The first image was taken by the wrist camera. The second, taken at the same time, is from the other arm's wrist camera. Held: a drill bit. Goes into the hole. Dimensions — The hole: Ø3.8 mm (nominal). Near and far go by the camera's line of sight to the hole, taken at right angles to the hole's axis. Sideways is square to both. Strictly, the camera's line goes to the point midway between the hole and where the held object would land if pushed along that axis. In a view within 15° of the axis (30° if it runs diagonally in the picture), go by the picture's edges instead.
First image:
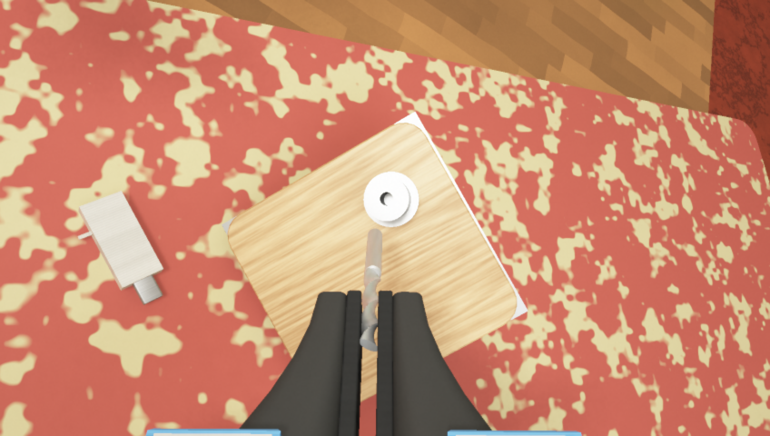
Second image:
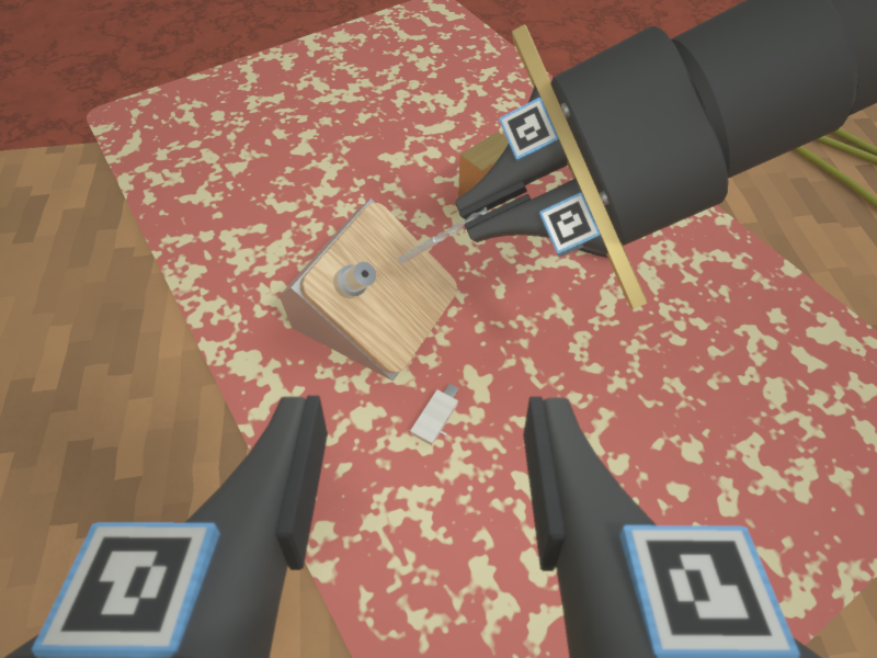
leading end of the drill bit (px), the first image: (375, 234)
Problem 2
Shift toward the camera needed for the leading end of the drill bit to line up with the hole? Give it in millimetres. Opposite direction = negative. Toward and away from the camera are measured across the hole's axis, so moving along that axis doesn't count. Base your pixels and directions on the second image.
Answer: +8.4
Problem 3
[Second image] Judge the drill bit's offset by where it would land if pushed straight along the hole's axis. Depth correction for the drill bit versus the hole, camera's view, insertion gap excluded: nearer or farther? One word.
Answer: nearer
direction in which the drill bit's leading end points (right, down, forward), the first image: [0.00, -0.33, 0.94]
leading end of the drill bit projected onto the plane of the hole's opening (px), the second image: (381, 271)
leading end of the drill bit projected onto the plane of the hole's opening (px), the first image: (383, 231)
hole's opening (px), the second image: (365, 273)
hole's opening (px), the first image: (386, 198)
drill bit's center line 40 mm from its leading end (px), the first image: (370, 318)
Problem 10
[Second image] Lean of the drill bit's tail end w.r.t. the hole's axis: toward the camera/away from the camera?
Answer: away
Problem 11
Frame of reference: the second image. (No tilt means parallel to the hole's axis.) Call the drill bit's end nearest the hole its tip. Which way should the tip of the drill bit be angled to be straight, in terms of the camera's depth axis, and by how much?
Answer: Away from the camera, 19°
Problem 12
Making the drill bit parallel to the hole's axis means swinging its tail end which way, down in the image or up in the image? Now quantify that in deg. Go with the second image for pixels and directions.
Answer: down, 2°
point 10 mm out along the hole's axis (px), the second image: (374, 268)
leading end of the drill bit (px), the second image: (400, 260)
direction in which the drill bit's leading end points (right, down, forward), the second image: [-0.73, 0.33, 0.60]
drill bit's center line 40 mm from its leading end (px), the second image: (468, 220)
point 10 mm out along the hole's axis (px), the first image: (382, 198)
